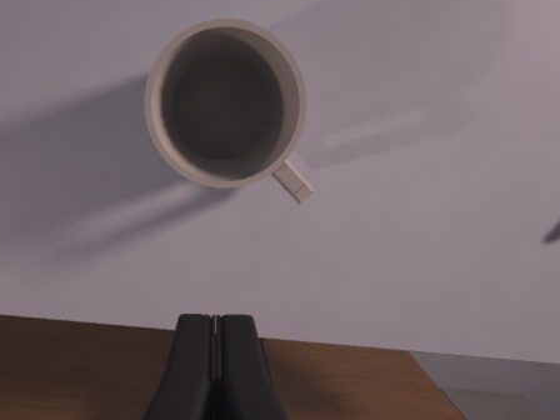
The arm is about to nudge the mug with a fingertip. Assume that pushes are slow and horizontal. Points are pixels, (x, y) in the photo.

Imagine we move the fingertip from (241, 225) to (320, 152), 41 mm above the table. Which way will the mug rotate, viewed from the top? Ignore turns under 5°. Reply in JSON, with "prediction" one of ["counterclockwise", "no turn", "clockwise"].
{"prediction": "counterclockwise"}
